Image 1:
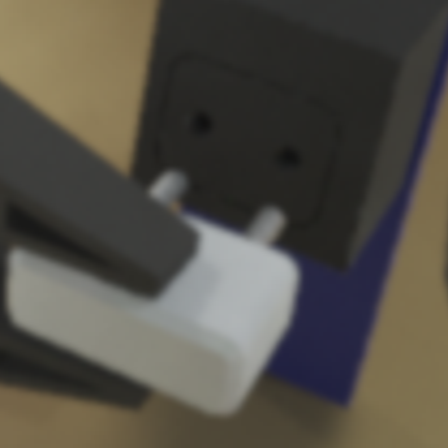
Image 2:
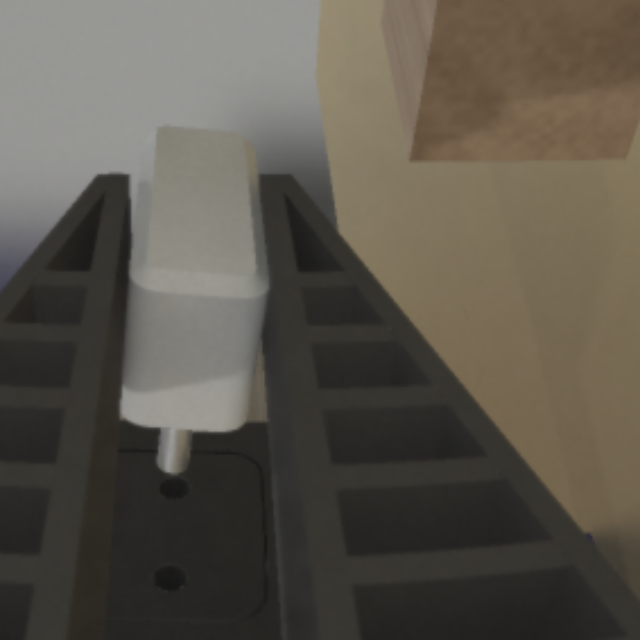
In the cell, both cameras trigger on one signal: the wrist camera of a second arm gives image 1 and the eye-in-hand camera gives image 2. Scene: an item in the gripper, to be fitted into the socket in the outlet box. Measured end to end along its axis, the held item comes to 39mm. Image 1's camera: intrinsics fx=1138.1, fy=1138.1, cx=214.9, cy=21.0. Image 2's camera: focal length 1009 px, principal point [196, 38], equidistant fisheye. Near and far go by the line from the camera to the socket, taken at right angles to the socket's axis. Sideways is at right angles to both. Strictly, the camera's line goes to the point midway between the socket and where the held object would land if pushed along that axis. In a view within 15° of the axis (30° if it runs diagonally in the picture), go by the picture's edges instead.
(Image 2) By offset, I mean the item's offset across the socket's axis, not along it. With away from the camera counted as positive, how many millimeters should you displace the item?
-5.0 mm

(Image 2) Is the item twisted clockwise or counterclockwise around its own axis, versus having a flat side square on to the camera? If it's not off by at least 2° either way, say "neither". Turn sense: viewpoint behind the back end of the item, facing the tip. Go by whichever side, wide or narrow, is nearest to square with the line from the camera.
Counterclockwise

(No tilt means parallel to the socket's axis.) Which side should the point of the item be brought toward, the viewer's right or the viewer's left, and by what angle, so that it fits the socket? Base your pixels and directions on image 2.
The viewer's right, 6°

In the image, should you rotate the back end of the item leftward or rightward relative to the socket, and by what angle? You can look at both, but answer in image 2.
Leftward, 6°

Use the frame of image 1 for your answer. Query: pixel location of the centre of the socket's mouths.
[243, 142]

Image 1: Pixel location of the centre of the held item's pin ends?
[224, 198]

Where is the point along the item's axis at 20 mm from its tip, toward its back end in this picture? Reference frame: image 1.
[173, 263]

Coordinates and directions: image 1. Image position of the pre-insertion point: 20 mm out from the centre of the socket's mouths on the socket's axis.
[198, 188]

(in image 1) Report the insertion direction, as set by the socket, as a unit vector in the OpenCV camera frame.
[0.42, -0.32, 0.85]

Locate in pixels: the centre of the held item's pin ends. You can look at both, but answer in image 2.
[173, 420]

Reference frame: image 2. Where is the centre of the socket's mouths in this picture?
[172, 530]

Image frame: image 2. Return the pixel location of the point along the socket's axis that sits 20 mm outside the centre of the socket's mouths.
[170, 441]

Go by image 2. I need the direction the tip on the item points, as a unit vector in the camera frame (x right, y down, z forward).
[-0.10, 0.93, 0.35]

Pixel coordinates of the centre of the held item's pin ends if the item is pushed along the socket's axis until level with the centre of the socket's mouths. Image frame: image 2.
[174, 506]

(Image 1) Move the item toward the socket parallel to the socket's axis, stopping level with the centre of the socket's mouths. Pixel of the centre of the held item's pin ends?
[266, 152]

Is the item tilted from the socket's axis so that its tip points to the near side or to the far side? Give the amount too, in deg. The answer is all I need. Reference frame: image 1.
5° to the near side

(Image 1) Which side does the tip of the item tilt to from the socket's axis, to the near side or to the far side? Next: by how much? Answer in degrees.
5° to the near side
